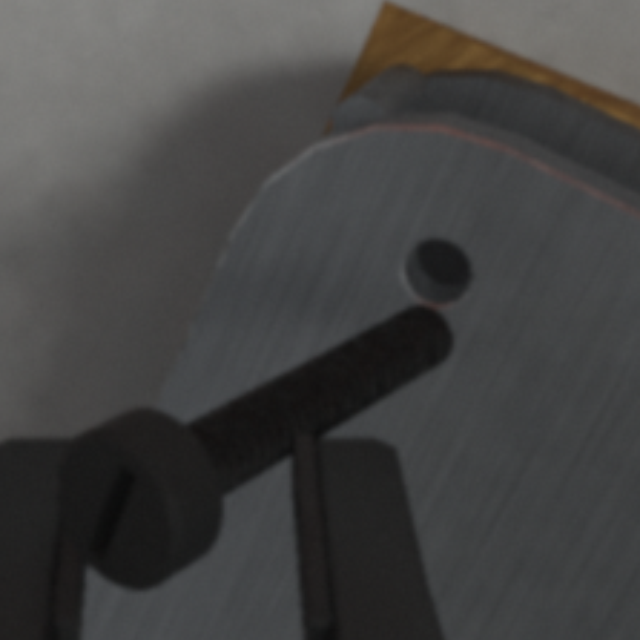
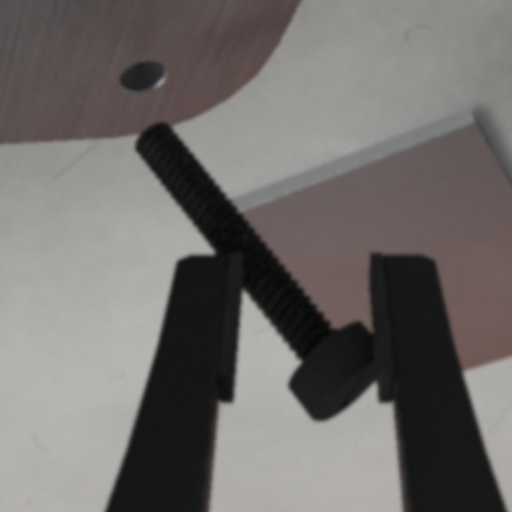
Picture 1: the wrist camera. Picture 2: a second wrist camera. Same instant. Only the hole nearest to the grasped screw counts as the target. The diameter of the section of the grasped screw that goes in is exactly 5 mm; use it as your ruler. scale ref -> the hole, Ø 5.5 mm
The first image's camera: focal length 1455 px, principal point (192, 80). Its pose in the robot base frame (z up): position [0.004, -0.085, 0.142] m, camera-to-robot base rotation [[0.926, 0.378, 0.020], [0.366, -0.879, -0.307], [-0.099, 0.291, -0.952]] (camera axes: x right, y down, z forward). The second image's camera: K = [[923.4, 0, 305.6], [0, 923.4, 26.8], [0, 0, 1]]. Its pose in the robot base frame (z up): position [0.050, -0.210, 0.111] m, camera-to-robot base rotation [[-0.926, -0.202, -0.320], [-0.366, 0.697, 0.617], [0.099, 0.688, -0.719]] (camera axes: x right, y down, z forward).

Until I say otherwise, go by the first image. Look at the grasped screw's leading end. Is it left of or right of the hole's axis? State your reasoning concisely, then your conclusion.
Tip at (426, 334), hole at (437, 273)
Gap along the axis ≈ 9.9 mm
Pushed straight in, it lands at (450, 293)
Its miss has a component of 14.3 px right
Scale that way ≈ 12.23 px/mm
Offset = 14.3 / 12.23 = 1.2 mm
Final answer: right
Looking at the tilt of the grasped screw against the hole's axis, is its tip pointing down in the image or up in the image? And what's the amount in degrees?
0 degrees
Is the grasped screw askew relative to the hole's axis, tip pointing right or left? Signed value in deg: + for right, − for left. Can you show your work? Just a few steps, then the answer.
Tip at (426, 334)
30 mm back along its center line: (180, 474)
If it were straight, that would be at (320, 512)
The difference has a component of 149.7 px left
At about 16.56 px/mm, that's 149.7 / 16.56 = 9.0 mm
Its tail end leans asin(9.0 / 30) = 17° that way, so its tip points right
Final answer: 17
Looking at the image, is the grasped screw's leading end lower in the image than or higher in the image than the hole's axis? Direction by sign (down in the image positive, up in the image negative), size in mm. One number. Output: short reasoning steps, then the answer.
Tip at (426, 334), hole at (437, 273)
Gap along the axis ≈ 9.9 mm
Pushed straight in, it lands at (450, 293)
Its miss has a component of 19.2 px down in the image
Scale that way ≈ 11.66 px/mm
Offset = 19.2 / 11.66 = 1.6 mm
Final answer: 1.6
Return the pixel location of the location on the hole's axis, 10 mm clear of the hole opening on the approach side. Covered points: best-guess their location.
(411, 312)
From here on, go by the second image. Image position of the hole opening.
(142, 78)
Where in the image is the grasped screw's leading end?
(151, 136)
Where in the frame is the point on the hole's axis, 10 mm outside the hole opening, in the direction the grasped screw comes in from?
(163, 142)
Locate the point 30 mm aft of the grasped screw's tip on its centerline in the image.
(313, 339)
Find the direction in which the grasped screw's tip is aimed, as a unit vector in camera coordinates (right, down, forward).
[-0.61, -0.61, 0.50]
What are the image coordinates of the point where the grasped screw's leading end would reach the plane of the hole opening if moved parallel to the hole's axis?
(131, 72)
